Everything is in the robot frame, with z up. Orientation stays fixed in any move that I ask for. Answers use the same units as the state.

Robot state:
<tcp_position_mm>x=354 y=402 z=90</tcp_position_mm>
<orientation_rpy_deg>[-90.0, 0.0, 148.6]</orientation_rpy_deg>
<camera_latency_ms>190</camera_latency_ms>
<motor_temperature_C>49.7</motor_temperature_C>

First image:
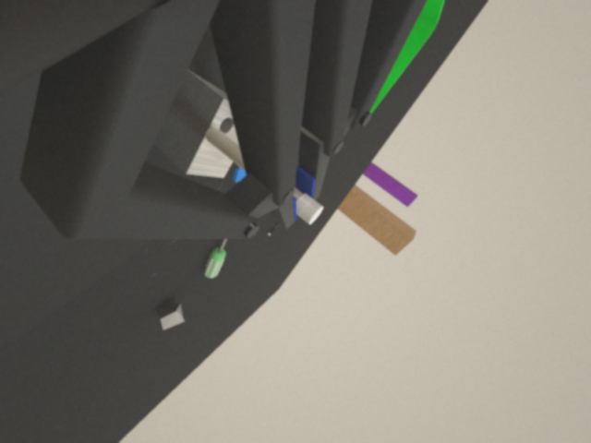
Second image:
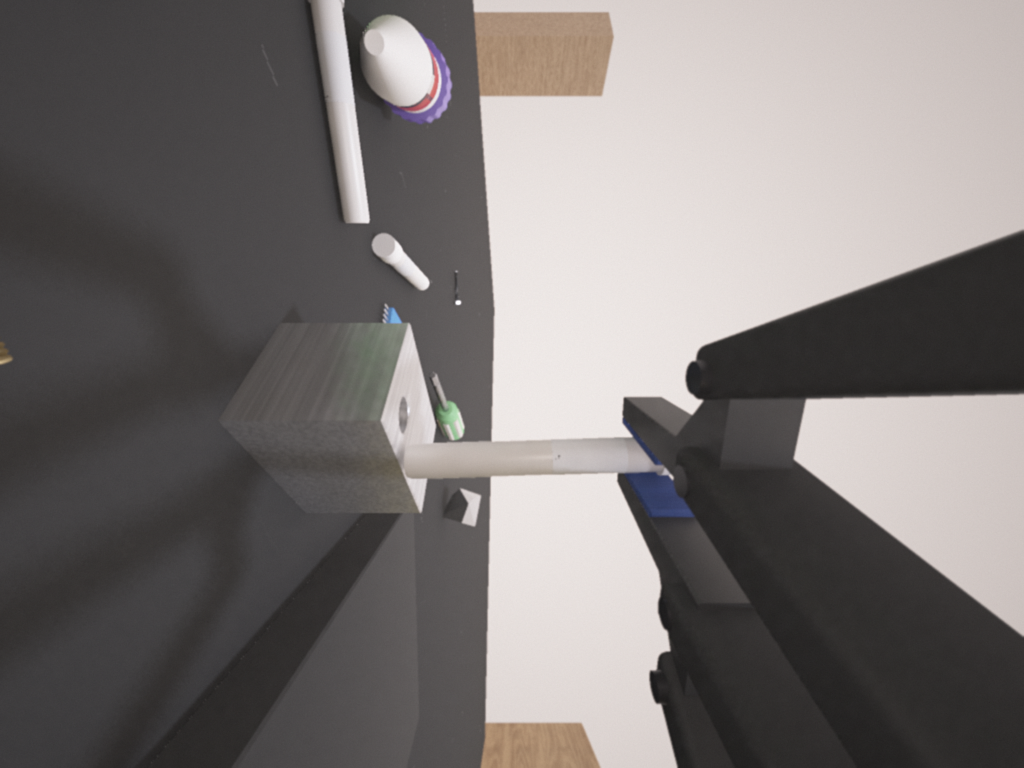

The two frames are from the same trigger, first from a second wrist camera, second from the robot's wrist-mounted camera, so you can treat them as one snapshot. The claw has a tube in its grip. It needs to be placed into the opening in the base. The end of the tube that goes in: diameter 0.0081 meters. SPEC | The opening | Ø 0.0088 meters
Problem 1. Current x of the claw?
354 mm
